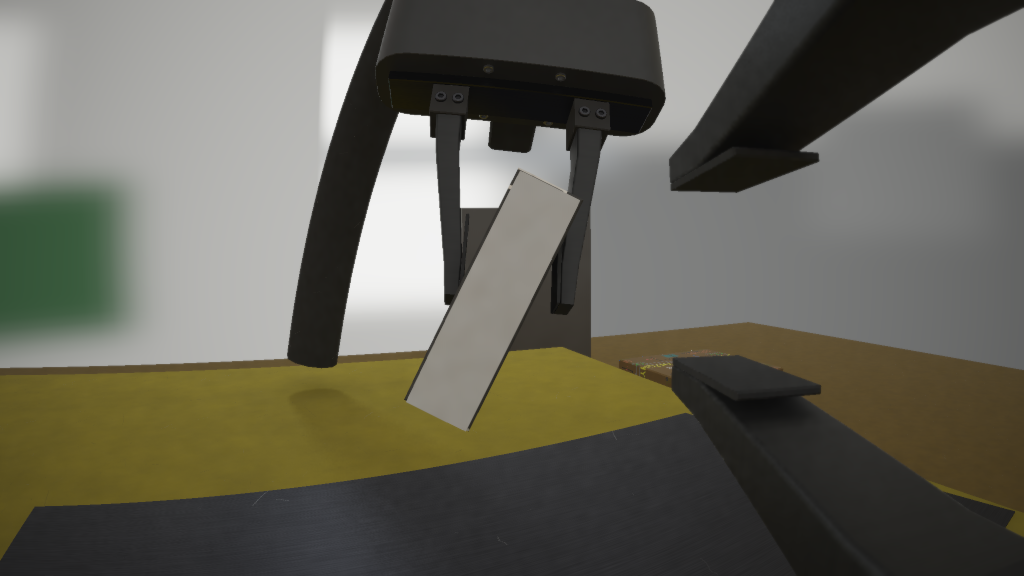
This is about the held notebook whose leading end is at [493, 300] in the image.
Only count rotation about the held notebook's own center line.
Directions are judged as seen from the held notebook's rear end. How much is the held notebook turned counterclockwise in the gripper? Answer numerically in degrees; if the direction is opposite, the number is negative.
21

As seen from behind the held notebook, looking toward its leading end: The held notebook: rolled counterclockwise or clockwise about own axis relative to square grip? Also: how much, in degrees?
counterclockwise, 21°

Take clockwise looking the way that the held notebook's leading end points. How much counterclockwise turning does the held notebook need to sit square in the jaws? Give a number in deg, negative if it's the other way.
-21
